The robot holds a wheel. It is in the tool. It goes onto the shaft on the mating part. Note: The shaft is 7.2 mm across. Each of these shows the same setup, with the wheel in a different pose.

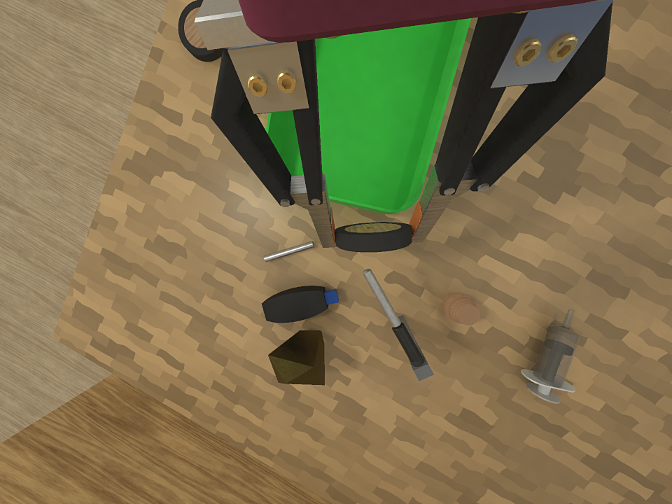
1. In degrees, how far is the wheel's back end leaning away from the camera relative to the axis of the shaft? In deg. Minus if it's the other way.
-9
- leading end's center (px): (372, 242)

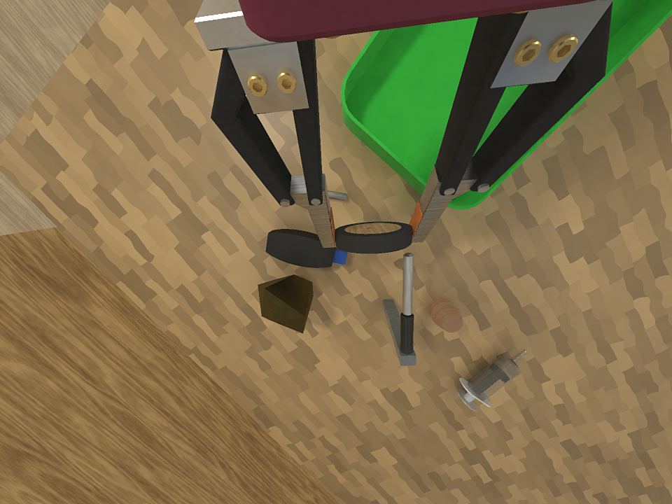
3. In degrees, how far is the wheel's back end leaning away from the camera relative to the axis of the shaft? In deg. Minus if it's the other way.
0
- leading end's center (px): (372, 243)

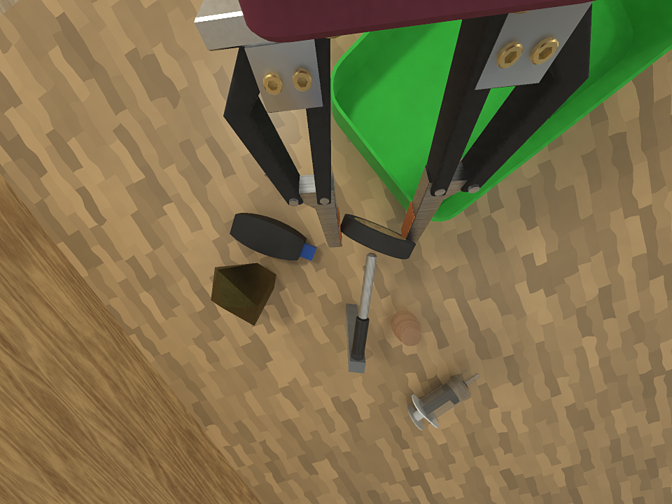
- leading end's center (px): (373, 242)

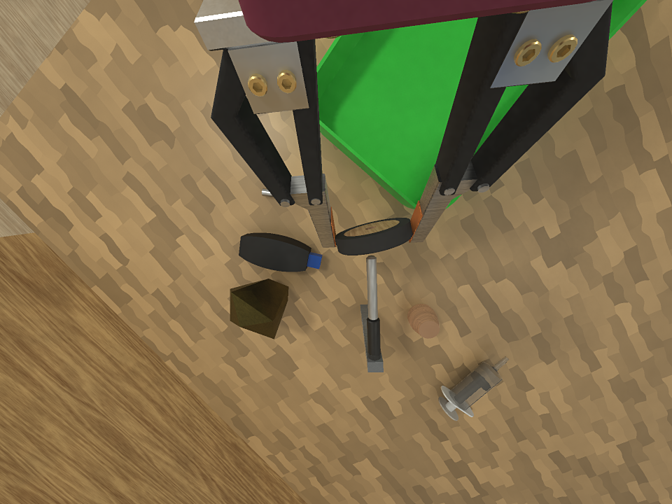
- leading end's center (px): (374, 242)

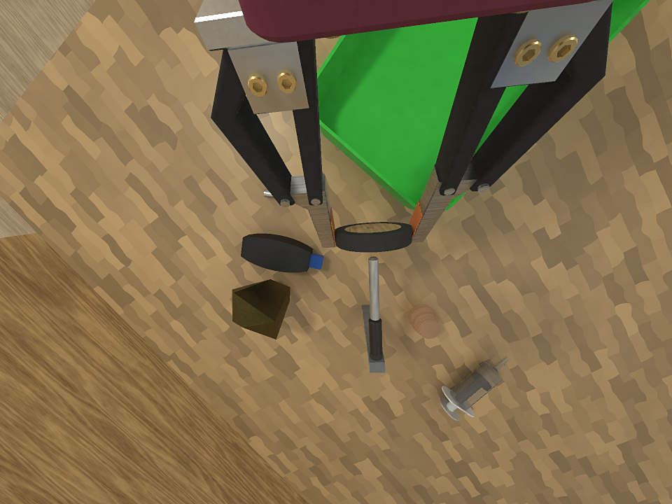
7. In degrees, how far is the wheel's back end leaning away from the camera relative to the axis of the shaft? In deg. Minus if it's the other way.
0
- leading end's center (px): (372, 242)

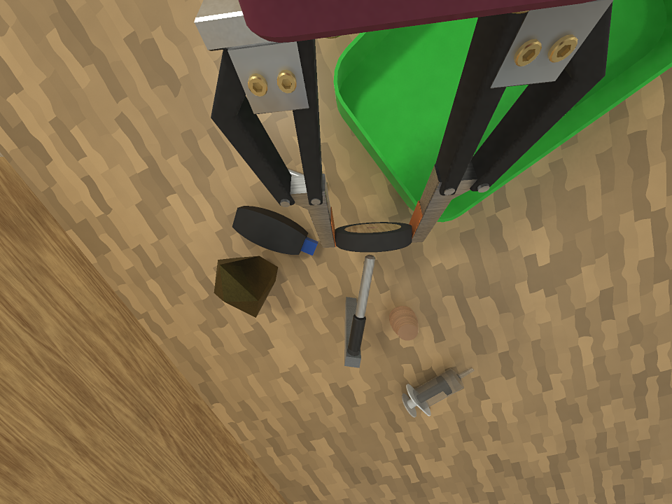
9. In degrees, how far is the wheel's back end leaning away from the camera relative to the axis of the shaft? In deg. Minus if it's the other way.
2
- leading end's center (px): (372, 242)

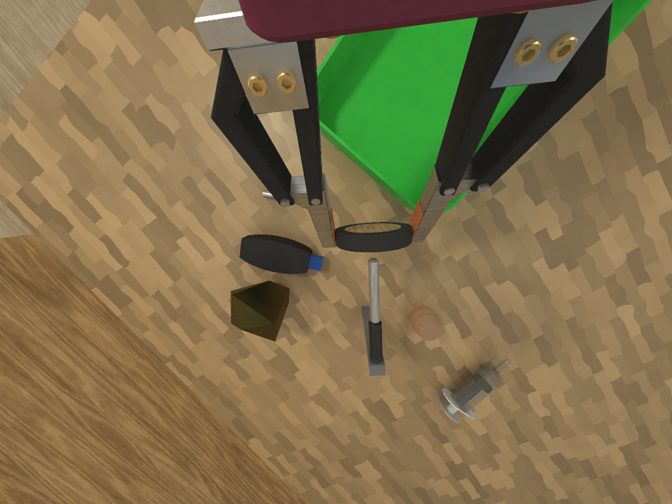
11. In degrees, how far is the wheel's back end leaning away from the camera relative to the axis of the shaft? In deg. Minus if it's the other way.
0
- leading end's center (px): (372, 242)

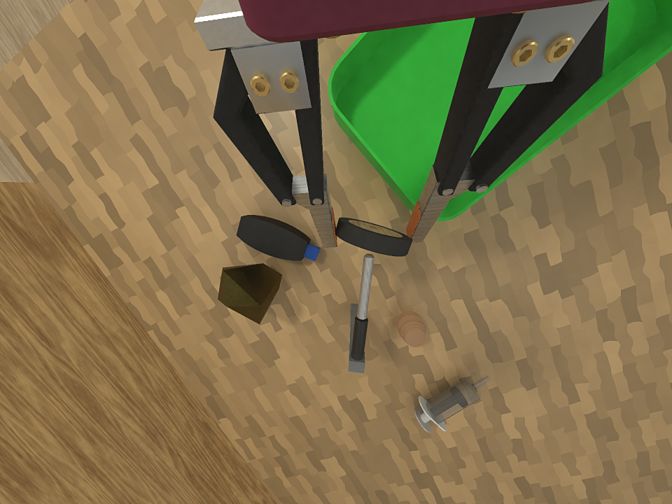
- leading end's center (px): (370, 243)
